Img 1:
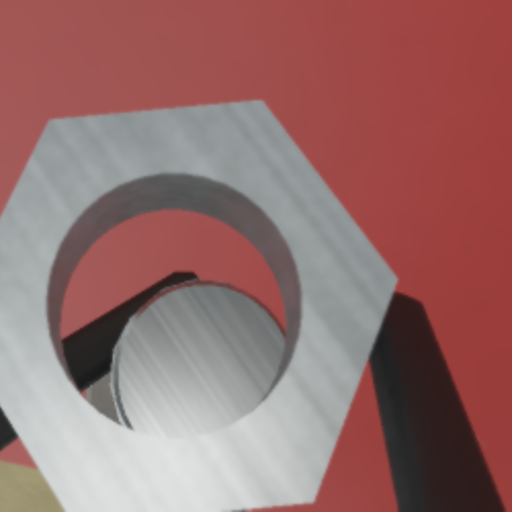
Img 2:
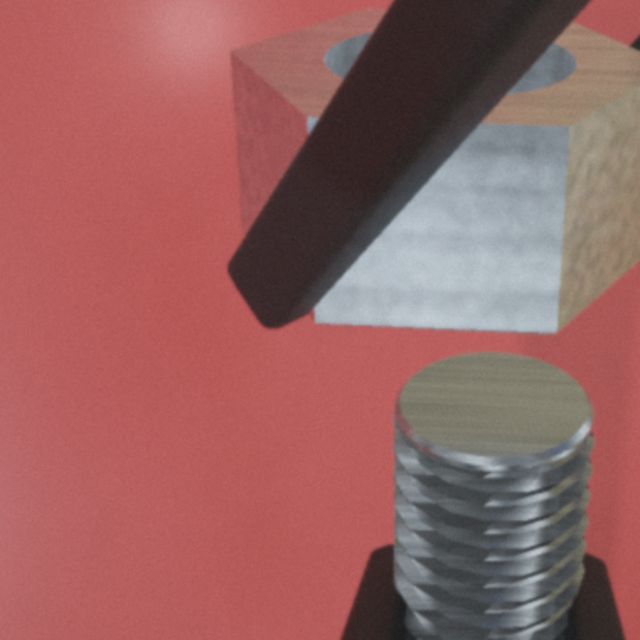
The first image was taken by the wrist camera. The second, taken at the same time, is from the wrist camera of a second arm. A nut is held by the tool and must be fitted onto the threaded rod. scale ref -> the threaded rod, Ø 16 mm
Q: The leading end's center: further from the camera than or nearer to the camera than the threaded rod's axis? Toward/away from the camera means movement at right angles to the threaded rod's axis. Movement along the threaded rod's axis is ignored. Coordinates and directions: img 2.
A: Nearer
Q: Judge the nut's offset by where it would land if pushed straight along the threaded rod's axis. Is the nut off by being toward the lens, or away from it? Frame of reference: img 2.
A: Toward the lens, 0.6 mm.
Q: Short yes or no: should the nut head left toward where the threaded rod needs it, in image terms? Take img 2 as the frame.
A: No
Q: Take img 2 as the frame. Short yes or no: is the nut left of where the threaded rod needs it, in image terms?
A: Yes
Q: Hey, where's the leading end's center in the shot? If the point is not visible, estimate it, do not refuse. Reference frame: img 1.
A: (173, 323)
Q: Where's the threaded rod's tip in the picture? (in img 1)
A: (205, 375)
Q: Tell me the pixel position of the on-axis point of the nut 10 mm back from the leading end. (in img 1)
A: (173, 307)
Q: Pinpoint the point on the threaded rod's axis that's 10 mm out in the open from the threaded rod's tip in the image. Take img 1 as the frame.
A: (209, 365)
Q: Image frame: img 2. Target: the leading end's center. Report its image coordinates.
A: (447, 242)
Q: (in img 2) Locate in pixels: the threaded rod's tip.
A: (494, 400)
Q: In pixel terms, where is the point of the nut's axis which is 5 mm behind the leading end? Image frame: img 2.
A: (448, 177)
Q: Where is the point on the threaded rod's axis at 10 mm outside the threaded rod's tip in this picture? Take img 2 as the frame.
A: (498, 285)
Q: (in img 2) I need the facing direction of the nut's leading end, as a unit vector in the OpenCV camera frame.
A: [-0.02, 0.91, 0.41]
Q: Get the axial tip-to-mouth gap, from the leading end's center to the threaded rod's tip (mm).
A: 13.7
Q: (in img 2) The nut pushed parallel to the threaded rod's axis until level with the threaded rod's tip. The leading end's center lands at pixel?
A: (444, 403)
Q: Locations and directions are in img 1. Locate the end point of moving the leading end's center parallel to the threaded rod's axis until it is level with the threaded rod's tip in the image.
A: (172, 341)
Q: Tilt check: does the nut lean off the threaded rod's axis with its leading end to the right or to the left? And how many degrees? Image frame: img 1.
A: 0°
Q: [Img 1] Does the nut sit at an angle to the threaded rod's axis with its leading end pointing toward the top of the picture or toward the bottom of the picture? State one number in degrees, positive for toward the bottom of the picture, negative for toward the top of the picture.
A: 0
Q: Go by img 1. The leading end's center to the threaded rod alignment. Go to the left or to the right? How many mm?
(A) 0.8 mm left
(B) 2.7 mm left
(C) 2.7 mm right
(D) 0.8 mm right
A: C
